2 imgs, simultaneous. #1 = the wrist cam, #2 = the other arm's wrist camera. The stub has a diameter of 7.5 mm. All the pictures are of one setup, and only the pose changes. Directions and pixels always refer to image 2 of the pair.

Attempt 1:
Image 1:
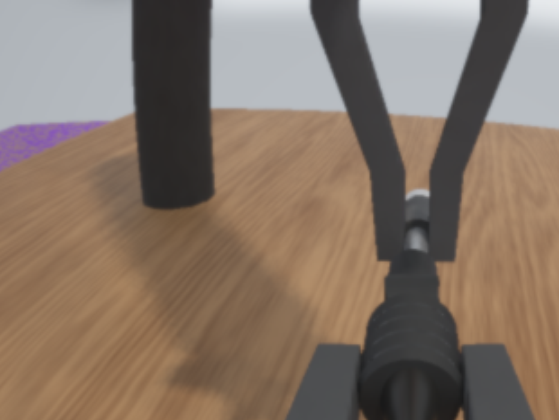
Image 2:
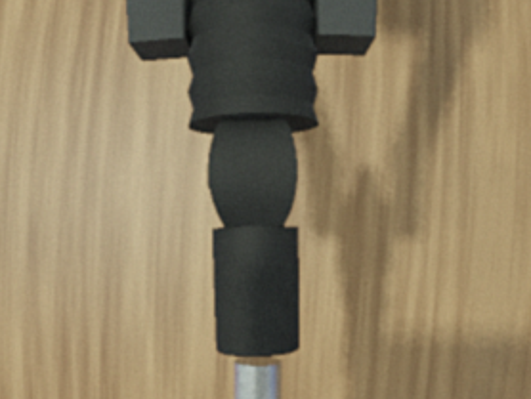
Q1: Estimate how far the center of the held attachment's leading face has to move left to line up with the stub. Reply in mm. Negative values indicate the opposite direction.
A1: 0.0
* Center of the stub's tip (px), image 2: (257, 361)
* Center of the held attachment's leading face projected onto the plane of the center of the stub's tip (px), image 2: (257, 365)

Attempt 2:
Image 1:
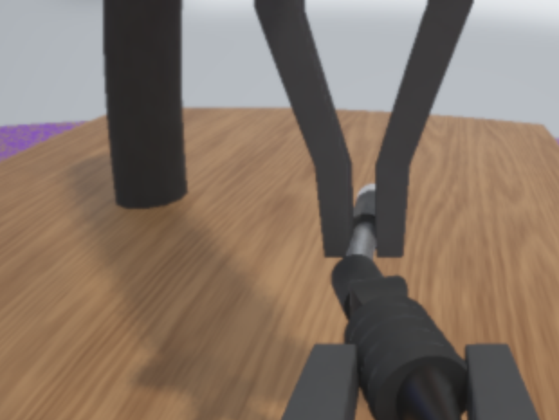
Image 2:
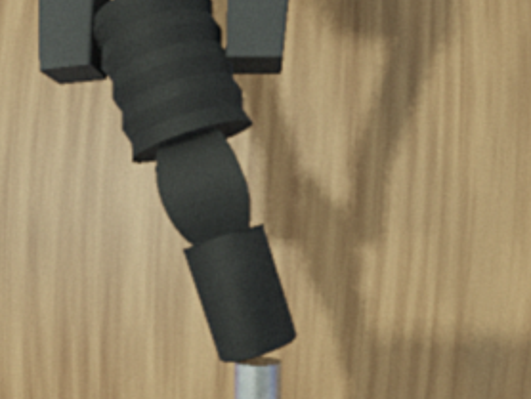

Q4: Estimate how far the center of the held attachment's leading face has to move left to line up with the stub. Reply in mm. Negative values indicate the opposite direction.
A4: 0.1
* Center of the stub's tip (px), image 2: (257, 361)
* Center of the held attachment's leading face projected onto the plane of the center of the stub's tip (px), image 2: (258, 361)

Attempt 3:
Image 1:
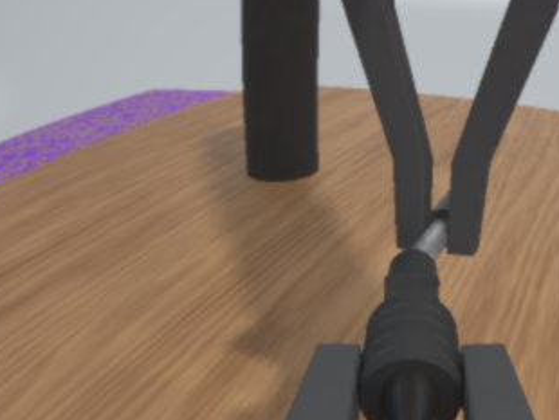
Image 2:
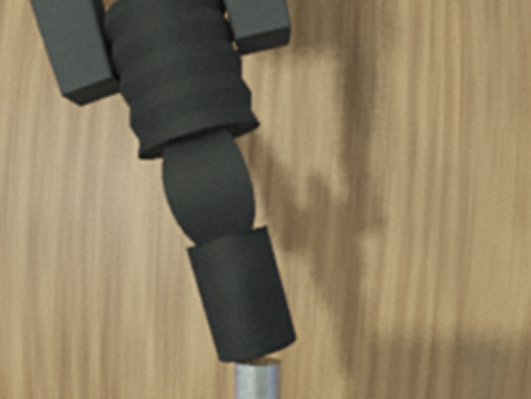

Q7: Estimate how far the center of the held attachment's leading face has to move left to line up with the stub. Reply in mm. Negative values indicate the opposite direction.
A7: 0.0
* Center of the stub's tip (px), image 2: (257, 361)
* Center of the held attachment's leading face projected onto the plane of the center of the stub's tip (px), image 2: (257, 361)

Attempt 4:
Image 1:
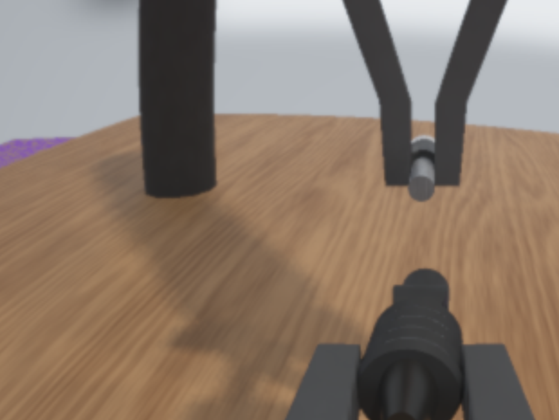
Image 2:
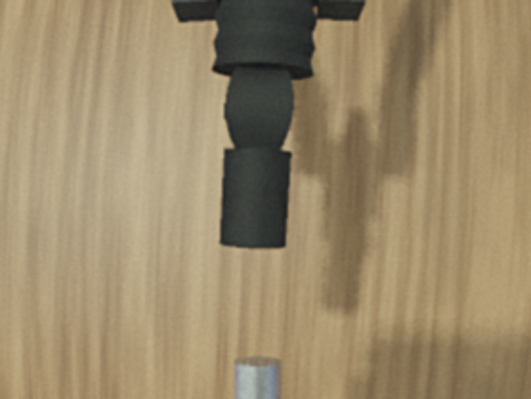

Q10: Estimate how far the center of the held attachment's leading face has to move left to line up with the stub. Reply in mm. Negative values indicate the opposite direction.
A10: -1.1
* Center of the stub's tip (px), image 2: (257, 361)
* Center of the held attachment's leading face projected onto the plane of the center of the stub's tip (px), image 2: (251, 335)

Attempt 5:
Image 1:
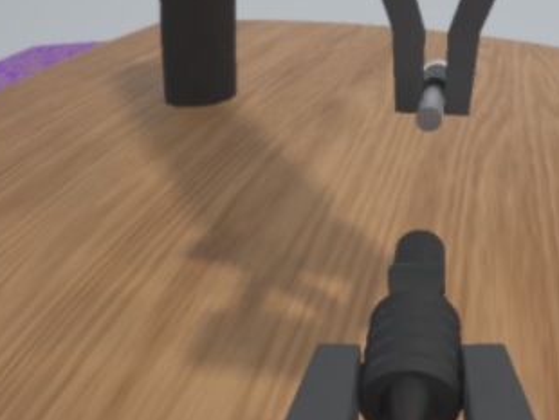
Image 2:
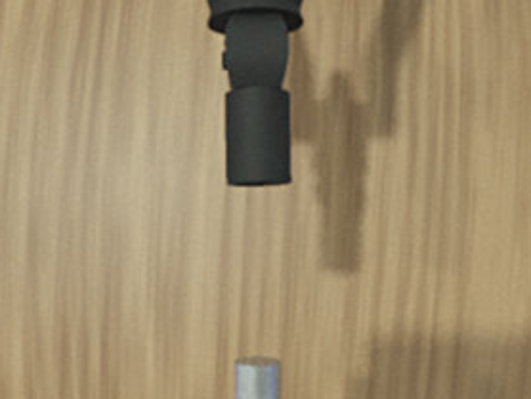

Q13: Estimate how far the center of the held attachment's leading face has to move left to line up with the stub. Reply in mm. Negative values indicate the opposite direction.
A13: -0.1
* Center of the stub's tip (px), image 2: (257, 361)
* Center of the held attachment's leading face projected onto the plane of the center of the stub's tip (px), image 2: (257, 333)
